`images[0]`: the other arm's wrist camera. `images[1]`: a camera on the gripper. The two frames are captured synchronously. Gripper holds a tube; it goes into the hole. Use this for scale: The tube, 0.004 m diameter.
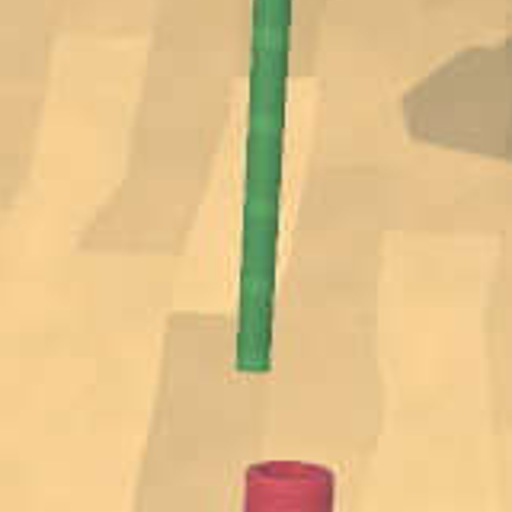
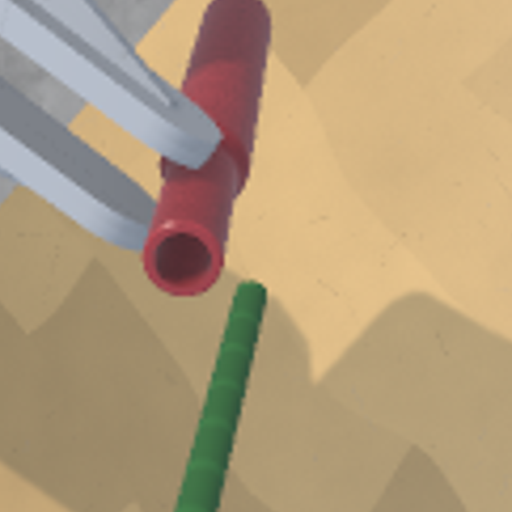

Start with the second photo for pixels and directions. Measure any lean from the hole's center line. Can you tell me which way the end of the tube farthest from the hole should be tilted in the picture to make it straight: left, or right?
Right
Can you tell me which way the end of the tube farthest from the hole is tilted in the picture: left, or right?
Left
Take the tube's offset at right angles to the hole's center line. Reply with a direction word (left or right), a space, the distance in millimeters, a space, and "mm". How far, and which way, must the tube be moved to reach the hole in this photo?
left 9.2 mm
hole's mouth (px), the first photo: [290, 470]
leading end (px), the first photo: [252, 369]
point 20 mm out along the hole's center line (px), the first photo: [296, 293]
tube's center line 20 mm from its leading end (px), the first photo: [262, 193]
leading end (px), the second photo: [251, 295]
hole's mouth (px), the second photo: [182, 260]
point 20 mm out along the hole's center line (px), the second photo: [167, 327]
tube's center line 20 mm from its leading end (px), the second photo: [232, 368]
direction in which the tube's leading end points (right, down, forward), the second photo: [0.11, -0.52, 0.85]
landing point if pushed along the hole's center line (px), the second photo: [255, 262]
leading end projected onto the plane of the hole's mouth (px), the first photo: [250, 453]
